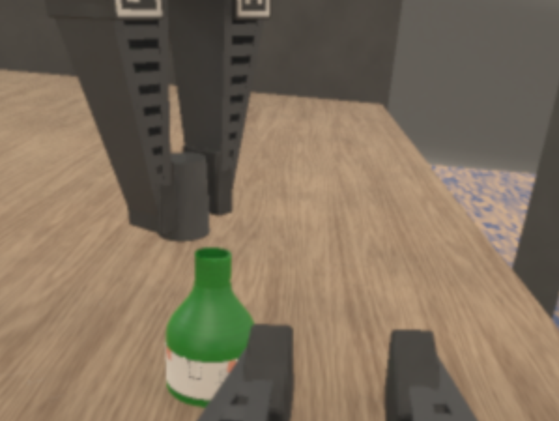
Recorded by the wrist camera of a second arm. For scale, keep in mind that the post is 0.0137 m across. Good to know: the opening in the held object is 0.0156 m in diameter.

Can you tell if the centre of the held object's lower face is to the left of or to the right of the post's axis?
Left
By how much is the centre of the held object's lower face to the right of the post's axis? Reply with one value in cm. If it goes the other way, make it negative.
-1.05
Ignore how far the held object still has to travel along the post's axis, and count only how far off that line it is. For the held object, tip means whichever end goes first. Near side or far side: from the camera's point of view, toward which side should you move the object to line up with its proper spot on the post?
Near side
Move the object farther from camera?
No
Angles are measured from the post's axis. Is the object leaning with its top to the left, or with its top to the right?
Top to the left
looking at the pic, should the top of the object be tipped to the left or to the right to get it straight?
right
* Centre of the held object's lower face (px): [184, 233]
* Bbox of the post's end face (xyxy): [194, 246, 232, 259]
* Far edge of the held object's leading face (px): [184, 225]
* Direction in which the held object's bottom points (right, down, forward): [-0.02, 0.88, 0.47]
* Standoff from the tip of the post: 0.45 cm
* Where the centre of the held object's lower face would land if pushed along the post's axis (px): [184, 245]
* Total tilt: 4 degrees
